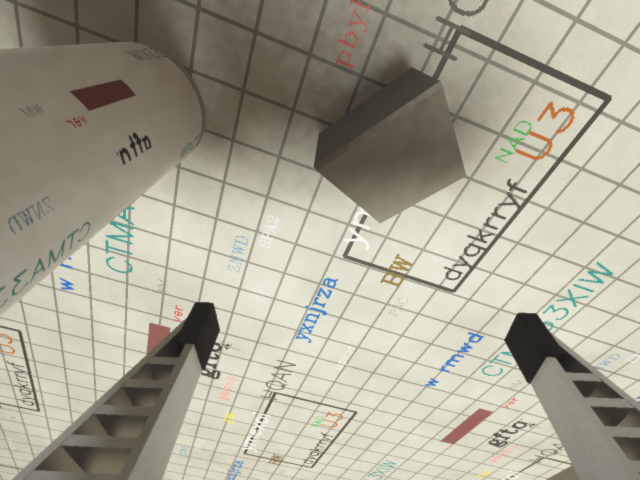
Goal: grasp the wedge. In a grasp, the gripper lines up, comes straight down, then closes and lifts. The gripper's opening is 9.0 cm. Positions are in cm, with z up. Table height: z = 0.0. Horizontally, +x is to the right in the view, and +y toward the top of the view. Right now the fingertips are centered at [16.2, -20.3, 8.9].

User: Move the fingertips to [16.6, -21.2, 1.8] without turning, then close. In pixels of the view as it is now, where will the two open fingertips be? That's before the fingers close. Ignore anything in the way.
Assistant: [272, 225] and [449, 230]

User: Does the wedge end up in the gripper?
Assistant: No

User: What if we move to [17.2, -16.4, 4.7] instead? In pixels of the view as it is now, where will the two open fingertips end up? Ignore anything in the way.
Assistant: [263, 150] and [521, 155]

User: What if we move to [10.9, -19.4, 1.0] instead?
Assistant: [159, 185] and [336, 189]

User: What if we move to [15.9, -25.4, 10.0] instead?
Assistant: [223, 433] and [468, 444]

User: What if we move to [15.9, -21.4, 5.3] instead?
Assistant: [240, 270] and [454, 276]
